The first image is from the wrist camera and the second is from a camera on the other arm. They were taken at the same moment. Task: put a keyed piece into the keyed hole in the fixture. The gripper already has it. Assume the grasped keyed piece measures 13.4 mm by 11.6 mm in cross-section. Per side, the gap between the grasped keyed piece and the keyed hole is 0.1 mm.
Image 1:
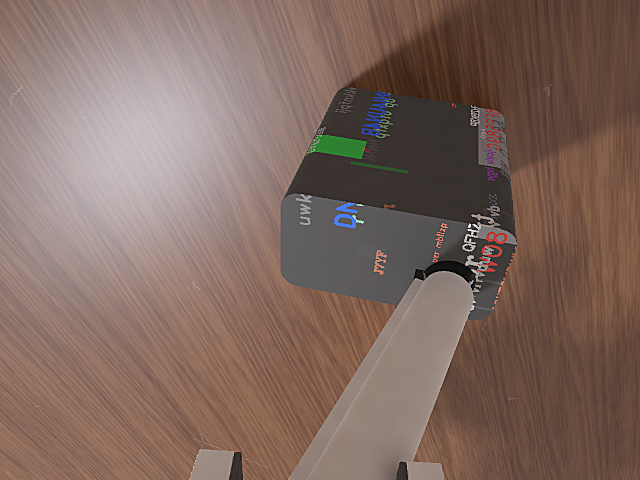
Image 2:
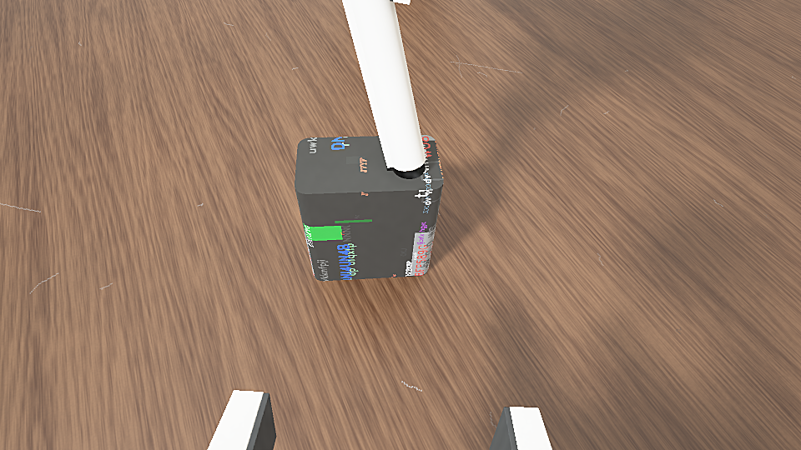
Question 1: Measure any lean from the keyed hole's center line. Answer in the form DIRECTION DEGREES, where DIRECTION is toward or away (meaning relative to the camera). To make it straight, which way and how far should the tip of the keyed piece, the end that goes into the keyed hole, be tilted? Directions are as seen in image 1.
toward 15
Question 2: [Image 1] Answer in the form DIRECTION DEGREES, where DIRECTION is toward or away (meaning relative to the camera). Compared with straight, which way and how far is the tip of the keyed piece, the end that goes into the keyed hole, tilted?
away 15
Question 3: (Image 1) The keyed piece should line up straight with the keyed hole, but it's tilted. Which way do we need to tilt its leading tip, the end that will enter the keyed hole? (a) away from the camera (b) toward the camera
b
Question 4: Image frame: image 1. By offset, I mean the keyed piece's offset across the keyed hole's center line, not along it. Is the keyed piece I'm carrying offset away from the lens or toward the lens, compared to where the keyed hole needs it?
It's offset away from the lens.
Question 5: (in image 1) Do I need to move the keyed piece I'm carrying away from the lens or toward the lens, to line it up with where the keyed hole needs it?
I need to move it toward the lens.
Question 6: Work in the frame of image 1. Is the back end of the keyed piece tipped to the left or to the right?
left
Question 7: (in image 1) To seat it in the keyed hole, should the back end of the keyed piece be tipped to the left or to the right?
right
